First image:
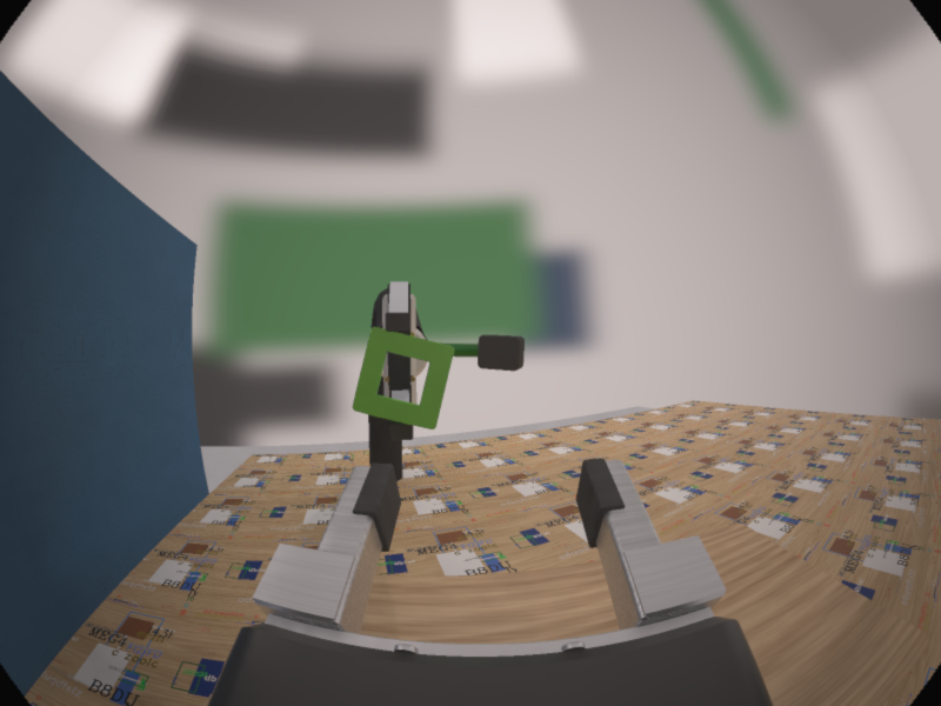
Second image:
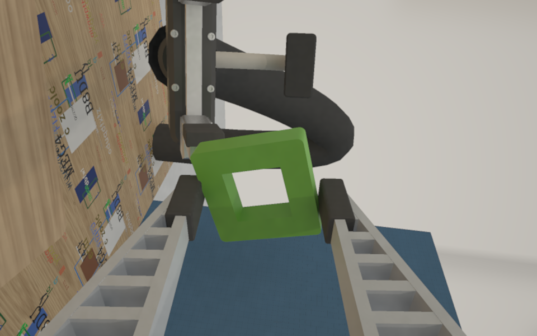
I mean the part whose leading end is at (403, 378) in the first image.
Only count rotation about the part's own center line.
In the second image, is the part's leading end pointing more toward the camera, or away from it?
away
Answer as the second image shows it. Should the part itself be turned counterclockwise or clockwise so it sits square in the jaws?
clockwise
